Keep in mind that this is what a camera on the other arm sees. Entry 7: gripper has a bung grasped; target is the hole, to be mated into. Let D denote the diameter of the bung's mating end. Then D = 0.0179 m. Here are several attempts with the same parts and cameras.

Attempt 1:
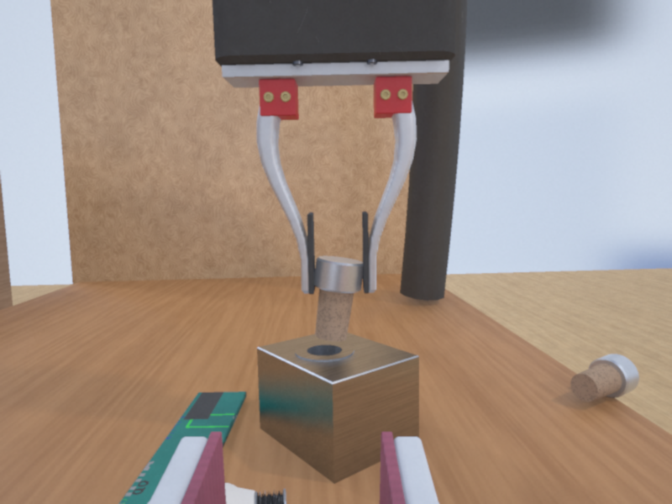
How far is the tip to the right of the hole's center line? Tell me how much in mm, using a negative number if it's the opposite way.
+3.4
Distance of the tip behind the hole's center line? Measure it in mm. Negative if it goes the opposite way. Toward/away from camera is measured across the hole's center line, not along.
-0.4
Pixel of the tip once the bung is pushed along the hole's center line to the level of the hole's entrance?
(330, 350)

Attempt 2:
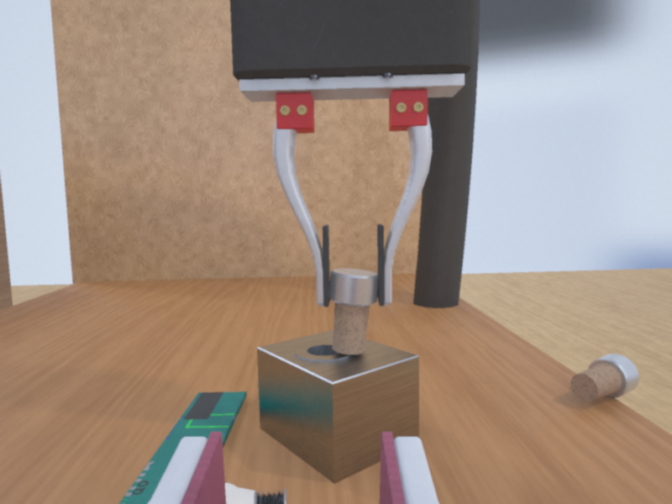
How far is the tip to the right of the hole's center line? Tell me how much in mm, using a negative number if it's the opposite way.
+12.5
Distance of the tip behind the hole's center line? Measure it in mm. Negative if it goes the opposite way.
-2.4
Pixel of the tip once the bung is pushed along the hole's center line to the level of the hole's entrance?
(348, 351)

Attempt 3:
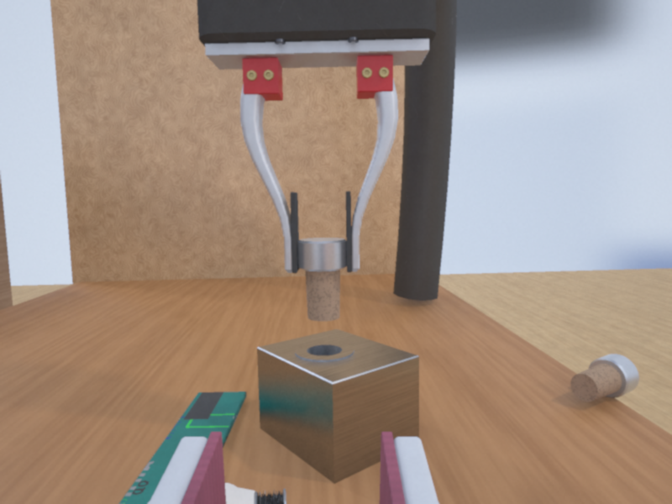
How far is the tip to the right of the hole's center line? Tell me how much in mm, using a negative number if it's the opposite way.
-0.1
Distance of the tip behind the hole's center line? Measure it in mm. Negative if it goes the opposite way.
0.0
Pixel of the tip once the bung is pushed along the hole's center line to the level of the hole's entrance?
(324, 350)

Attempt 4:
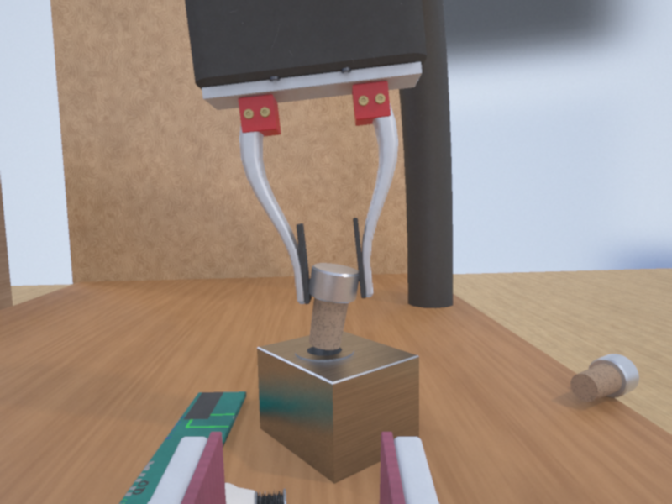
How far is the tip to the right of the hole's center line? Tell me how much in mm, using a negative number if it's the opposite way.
+0.1
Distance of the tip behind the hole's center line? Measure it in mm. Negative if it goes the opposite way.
0.0
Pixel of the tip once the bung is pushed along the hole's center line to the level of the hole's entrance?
(324, 350)

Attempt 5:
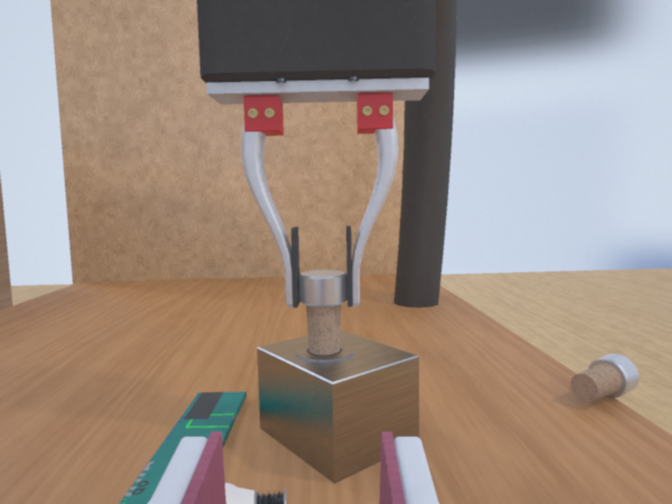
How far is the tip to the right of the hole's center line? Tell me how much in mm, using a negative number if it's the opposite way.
0.0
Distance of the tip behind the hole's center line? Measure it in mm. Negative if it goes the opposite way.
-0.1
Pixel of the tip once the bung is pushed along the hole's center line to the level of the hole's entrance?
(324, 350)

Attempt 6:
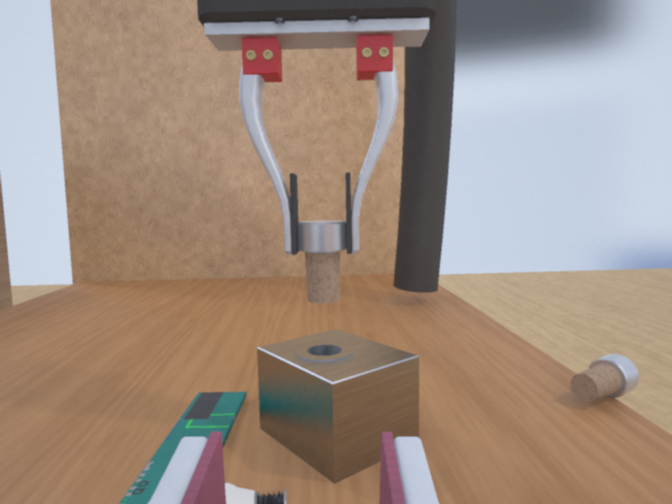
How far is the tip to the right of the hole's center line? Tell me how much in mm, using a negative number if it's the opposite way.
0.0
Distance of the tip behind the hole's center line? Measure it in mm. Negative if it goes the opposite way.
0.0
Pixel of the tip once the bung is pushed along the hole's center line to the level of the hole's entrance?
(324, 350)

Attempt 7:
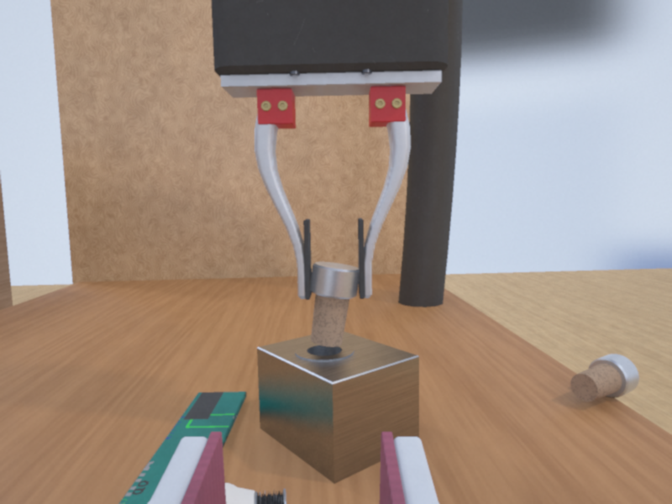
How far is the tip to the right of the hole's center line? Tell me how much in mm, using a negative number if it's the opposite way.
+1.0
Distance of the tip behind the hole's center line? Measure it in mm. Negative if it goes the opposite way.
+1.6
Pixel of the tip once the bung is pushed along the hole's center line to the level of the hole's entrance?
(326, 349)

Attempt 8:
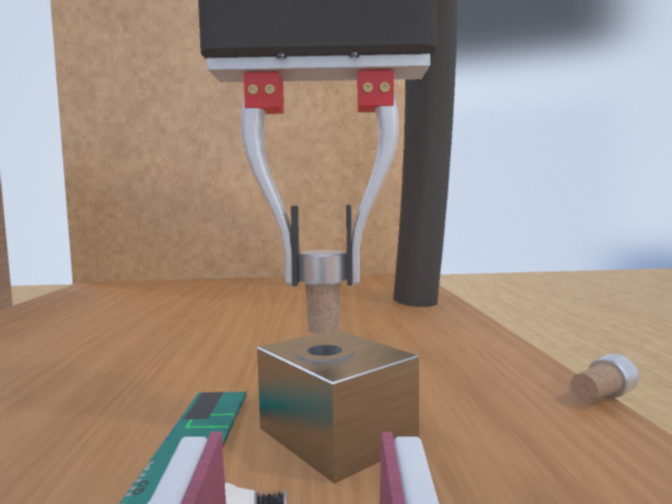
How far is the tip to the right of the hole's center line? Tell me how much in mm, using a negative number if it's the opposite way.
-0.1
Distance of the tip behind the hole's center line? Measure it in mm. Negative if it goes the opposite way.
-0.1
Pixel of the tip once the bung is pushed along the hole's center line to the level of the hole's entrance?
(324, 350)
